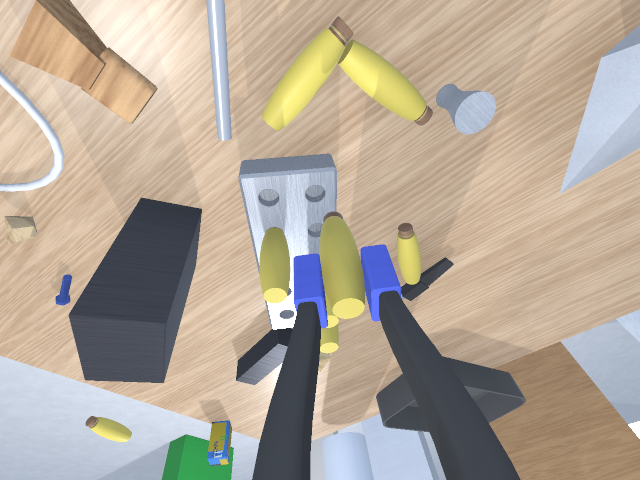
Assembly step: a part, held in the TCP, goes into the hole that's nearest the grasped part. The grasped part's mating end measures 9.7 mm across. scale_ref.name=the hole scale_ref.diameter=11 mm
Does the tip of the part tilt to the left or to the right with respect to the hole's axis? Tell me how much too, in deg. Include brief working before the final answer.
Tip at (333, 219)
50 mm back along its center line: (346, 299)
If it were straight, that would be at (353, 298)
The difference has a component of 6.9 px to the left
At about 2.76 px/mm, that's 6.9 / 2.76 = 2.5 mm
Its rear end leans asin(2.5 / 50) = 3° that way, so its tip points to the right
=> right, 3°
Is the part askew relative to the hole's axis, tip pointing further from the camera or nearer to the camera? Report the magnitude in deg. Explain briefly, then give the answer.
Tip at (333, 219)
50 mm back along its center line: (346, 299)
If it were straight, that would be at (353, 298)
The difference has a component of 0.9 px nearer to the camera
At about 1.76 px/mm, that's 0.9 / 1.76 = 0.5 mm
Its rear end leans asin(0.5 / 50) = 1° that way, so its tip points further from the camera
=> further, 1°
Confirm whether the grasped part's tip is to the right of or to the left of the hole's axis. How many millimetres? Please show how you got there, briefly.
Tip at (333, 219), hole at (315, 194)
Gap along the axis ≈ 28.3 mm
Pushed straight in, it lands at (325, 190)
Its miss has a component of 10.7 px to the right
Scale that way ≈ 1.79 px/mm
Offset = 10.7 / 1.79 = 6.0 mm
=> right, 6.0 mm
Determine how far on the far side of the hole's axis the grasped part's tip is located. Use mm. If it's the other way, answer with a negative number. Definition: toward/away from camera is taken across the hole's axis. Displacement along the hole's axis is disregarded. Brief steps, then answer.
Tip at (333, 219), hole at (315, 194)
Gap along the axis ≈ 28.3 mm
Pushed straight in, it lands at (325, 190)
Its miss has a component of 1.8 px nearer to the camera
Scale that way ≈ 1.55 px/mm
Offset = 1.8 / 1.55 = 1.2 mm
=> -1.2
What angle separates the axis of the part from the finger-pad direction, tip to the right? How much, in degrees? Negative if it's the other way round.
0
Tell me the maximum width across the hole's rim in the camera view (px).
20 px
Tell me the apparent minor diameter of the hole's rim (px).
17 px
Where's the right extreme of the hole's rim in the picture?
(324, 191)
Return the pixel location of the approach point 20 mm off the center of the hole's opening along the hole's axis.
(319, 214)
